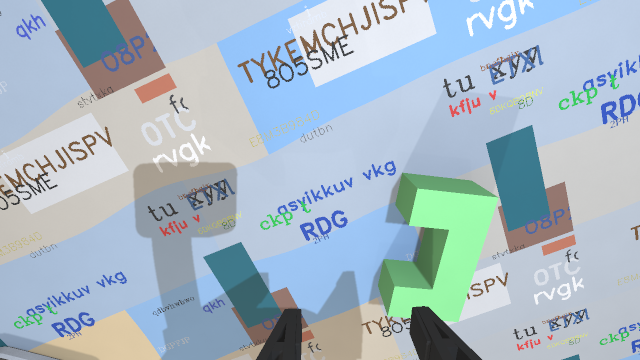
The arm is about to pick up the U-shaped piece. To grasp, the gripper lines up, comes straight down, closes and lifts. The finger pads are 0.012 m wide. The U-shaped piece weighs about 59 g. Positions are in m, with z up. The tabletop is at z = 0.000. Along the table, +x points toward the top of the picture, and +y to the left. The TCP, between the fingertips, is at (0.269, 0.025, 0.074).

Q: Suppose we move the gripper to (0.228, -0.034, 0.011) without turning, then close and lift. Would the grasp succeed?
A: No

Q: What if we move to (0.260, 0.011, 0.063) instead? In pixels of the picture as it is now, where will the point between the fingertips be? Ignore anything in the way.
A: (384, 319)

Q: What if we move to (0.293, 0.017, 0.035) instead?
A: (362, 219)
